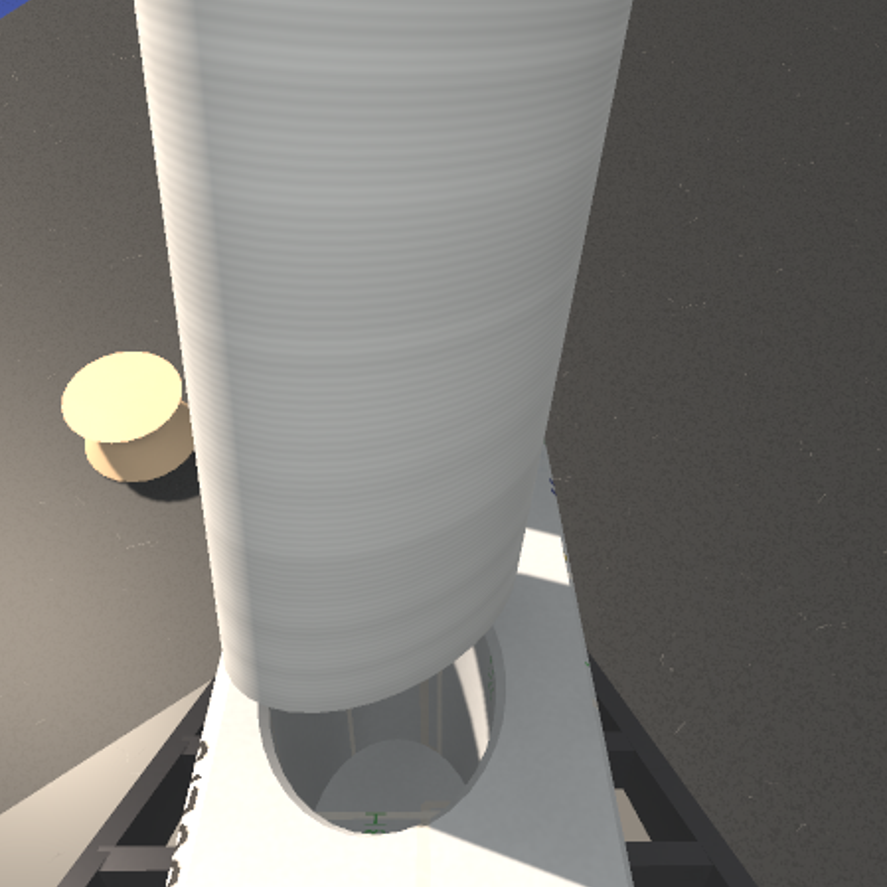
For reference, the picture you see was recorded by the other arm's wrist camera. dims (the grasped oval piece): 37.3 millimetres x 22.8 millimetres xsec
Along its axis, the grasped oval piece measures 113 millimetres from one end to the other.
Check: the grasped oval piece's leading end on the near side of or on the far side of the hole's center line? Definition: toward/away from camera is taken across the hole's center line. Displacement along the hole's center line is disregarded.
far side

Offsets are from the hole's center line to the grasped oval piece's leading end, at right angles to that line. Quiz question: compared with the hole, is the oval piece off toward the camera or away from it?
Away from it

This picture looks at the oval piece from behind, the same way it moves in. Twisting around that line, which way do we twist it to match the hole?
Counterclockwise.

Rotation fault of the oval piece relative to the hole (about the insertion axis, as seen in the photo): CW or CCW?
CW

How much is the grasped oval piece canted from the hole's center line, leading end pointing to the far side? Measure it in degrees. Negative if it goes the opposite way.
0.8

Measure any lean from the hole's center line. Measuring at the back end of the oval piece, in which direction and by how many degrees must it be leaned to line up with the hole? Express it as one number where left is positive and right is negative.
+4.9°

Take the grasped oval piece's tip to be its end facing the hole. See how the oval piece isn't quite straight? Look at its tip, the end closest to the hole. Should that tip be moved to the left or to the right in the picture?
Right

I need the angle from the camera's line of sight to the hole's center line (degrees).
44.2 deg

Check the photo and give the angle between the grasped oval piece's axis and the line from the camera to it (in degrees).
48.6 deg

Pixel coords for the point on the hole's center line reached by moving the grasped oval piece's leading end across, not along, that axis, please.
(380, 625)

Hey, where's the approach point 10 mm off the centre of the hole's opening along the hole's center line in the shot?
(378, 601)

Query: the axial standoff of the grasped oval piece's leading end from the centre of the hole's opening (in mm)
6.9 mm

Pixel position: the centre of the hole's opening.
(383, 673)

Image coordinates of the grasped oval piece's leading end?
(380, 601)

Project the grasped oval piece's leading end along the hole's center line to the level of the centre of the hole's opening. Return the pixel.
(383, 649)
